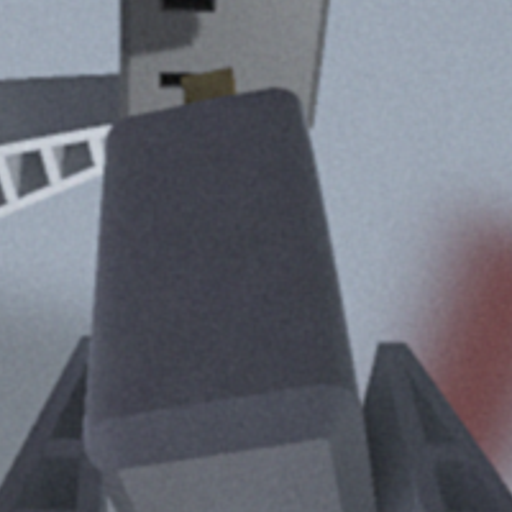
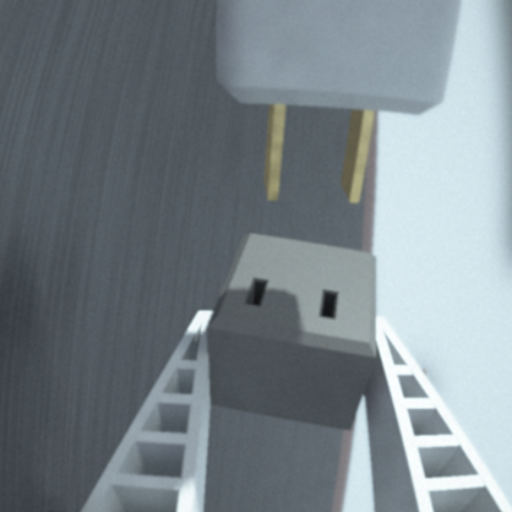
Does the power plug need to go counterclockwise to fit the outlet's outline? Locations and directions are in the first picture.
No

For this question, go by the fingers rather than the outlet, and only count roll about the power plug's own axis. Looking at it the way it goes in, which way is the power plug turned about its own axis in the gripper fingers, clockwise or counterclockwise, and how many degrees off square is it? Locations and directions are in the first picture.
16° counterclockwise

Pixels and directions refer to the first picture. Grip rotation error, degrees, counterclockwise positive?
+16°

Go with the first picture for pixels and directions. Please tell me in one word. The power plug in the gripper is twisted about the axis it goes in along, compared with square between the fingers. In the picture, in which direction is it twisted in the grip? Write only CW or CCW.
CCW

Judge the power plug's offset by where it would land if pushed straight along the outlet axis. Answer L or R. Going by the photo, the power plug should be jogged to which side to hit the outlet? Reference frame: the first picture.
L

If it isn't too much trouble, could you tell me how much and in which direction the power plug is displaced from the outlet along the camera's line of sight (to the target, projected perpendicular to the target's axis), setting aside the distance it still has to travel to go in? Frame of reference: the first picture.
1 mm away from the camera
